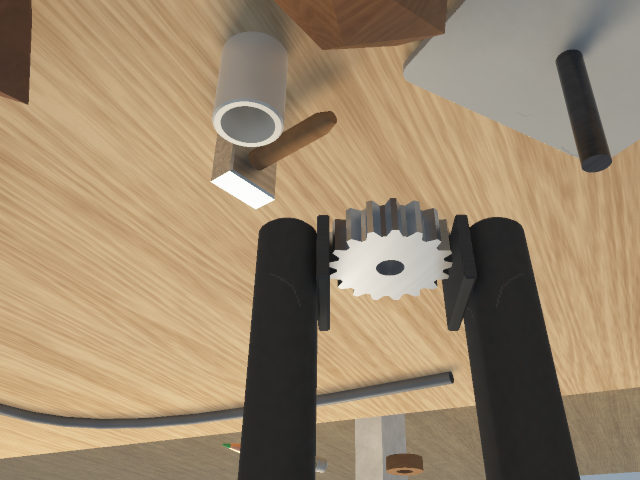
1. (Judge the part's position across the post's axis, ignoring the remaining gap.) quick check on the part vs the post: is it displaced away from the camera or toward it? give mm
away from the camera, 4.1 mm
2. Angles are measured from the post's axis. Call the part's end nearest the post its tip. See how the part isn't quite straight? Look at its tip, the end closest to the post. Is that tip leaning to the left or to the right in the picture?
Left
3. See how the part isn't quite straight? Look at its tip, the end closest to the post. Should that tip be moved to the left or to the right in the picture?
Right
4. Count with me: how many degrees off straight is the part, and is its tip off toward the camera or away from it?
4 degrees, away from the camera.
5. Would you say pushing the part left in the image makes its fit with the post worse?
Yes
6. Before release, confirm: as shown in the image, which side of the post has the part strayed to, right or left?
Left
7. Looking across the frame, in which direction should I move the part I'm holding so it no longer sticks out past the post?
To the right.
